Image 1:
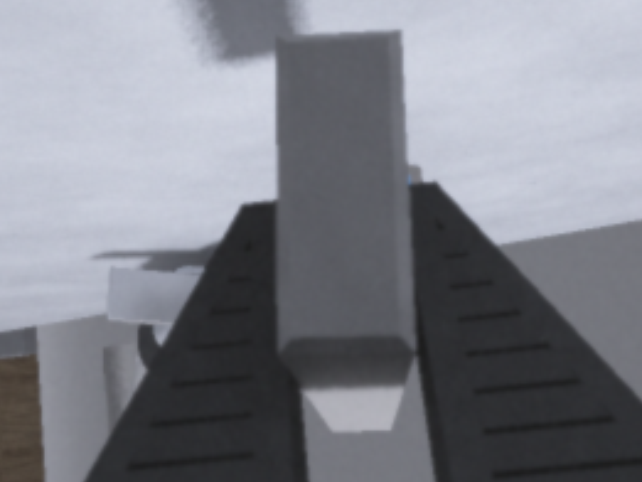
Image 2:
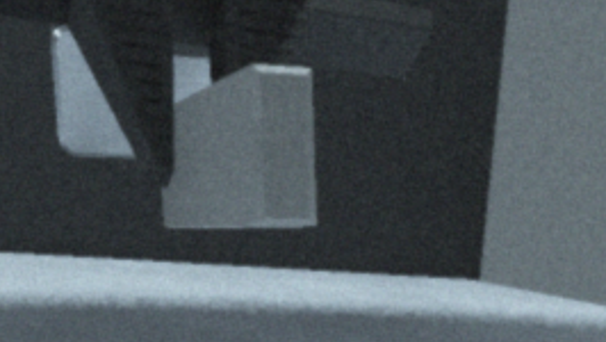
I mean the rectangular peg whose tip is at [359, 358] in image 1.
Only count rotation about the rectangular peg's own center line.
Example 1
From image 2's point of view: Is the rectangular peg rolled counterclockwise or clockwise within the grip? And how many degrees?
5.0° counterclockwise

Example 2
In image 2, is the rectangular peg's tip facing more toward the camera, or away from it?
Toward

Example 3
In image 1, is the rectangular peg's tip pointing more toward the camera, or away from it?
Away

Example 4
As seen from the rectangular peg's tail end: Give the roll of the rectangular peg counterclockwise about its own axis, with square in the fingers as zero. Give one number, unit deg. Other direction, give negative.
-5.0
